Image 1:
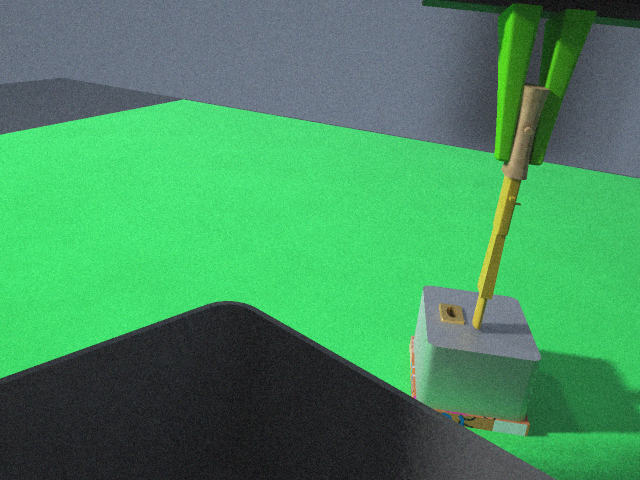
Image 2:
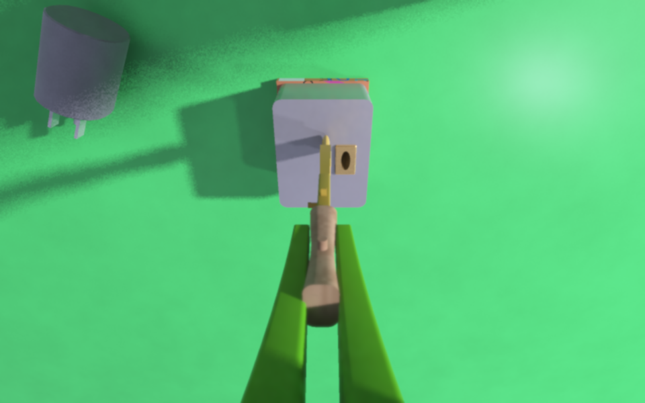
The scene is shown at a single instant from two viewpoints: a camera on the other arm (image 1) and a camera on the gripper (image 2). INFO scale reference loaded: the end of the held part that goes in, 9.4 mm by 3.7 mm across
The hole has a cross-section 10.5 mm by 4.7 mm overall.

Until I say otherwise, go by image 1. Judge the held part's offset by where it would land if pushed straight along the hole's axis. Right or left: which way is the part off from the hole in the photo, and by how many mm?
Right, 11.6 mm
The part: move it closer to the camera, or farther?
Farther
